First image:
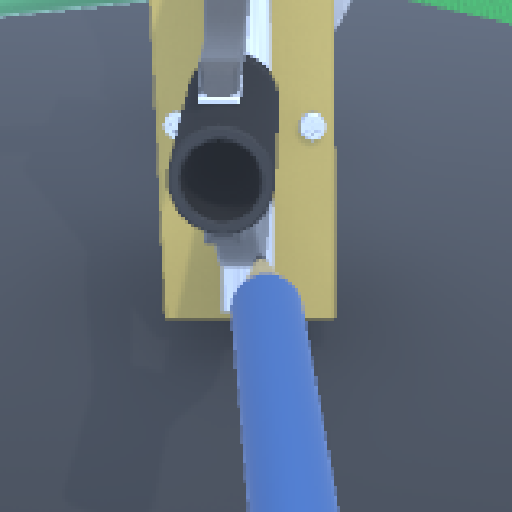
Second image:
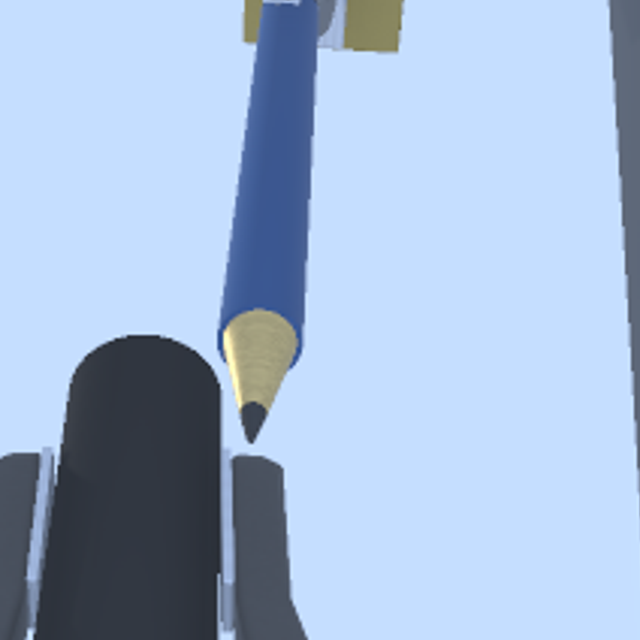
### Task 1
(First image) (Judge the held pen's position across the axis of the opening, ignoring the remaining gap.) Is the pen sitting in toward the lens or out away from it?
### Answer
out
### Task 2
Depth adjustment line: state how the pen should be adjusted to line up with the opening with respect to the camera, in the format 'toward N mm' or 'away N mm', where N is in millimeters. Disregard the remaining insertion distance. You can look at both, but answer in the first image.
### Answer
toward 9.0 mm
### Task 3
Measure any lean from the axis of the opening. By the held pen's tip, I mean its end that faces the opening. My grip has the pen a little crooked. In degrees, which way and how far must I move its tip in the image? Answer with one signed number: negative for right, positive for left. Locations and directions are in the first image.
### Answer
-4.0°
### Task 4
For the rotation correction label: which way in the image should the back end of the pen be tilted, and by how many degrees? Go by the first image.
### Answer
Left, 4.0°
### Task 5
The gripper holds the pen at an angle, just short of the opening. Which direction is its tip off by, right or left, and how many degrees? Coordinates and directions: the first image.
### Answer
Left, 4.0 degrees
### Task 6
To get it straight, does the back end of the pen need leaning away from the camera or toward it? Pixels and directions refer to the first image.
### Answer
Toward the camera
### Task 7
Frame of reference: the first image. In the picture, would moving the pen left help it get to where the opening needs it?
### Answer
Yes
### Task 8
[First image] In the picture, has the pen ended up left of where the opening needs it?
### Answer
No
